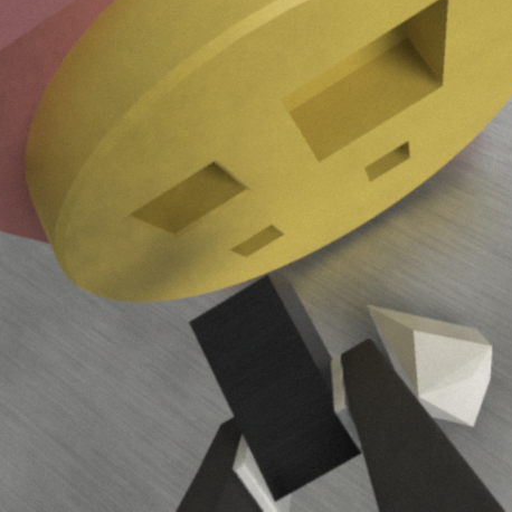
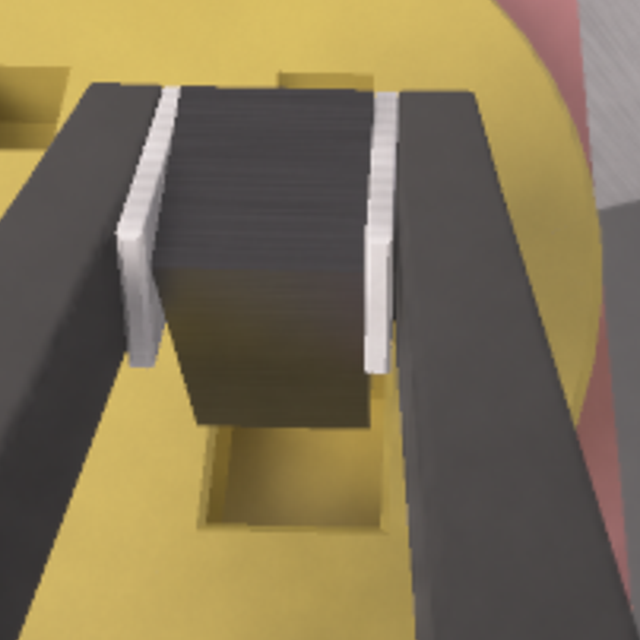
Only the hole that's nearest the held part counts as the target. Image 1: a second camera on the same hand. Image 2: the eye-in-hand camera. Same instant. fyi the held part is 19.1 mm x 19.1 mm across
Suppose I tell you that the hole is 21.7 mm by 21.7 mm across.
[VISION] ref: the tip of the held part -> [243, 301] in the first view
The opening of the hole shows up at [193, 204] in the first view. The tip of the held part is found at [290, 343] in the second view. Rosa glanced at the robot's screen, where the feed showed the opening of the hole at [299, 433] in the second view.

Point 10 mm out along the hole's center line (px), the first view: [211, 240]
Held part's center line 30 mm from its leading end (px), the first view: [308, 427]
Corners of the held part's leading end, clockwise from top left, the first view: [188, 322], [267, 274], [291, 283], [223, 324]
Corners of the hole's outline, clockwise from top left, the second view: [225, 348], [385, 352], [380, 525], [204, 521]
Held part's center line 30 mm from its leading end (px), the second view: [273, 216]
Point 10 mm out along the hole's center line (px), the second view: [295, 404]
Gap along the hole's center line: 25.7 mm
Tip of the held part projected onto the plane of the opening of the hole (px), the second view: [301, 424]
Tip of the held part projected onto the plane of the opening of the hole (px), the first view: [194, 205]
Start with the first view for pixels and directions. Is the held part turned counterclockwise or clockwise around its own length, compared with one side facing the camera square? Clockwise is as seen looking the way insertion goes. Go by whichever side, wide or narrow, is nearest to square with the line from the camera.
Counterclockwise
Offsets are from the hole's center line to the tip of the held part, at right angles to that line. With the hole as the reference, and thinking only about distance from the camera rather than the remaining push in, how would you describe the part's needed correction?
Closer to the camera
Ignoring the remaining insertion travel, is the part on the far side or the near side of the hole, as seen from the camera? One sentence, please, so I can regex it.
It is on the far side.
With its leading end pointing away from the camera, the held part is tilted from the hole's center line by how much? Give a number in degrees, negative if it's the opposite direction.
0
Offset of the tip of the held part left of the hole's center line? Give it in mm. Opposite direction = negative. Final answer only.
-0.1
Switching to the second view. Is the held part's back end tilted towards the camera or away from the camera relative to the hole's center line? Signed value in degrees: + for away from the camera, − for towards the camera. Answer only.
0
